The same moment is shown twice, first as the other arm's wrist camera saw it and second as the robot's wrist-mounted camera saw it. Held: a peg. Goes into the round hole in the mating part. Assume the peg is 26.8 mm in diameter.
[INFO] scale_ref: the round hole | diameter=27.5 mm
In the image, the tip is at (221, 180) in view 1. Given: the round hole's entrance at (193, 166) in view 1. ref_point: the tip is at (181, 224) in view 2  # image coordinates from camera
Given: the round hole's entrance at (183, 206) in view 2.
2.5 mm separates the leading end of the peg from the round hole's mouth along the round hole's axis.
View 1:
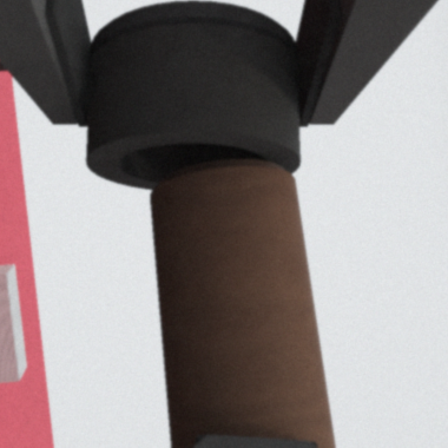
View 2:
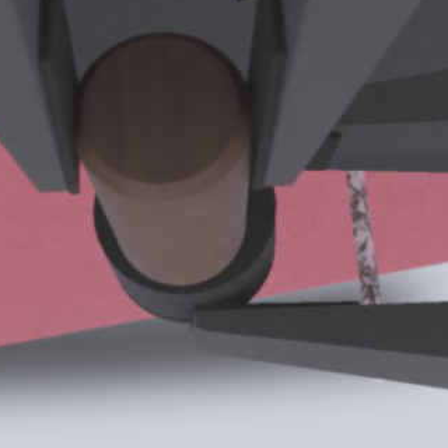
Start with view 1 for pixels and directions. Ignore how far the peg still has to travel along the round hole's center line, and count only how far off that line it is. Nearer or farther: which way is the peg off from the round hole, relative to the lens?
Farther
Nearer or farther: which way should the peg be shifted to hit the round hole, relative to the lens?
Nearer
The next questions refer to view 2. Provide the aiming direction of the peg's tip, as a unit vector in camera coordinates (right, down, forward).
[0.06, 0.27, 0.96]
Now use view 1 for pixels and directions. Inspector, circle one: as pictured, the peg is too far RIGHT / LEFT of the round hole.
Right
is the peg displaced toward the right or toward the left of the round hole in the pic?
toward the right
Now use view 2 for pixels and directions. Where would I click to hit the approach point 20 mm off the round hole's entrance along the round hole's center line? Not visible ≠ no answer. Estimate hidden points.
(174, 166)
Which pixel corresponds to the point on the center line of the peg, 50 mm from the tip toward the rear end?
(164, 135)
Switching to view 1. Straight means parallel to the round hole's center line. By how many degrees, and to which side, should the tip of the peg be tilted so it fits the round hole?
6° to the right
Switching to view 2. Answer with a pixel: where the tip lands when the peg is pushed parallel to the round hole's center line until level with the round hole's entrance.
(182, 228)
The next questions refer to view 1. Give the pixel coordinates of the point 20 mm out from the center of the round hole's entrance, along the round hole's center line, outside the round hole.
(193, 275)
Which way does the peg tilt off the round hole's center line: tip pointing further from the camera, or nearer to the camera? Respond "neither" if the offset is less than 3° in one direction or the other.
neither
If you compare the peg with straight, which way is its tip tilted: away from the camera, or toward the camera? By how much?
Away from the camera, 2 degrees
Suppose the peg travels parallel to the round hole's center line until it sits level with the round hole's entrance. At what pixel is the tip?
(221, 167)
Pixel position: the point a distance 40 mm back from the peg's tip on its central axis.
(248, 407)
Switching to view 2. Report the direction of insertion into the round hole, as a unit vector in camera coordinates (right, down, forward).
[0.10, 0.36, 0.93]
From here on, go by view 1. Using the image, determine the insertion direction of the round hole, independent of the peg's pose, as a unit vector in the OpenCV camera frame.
[0.00, -0.96, 0.29]
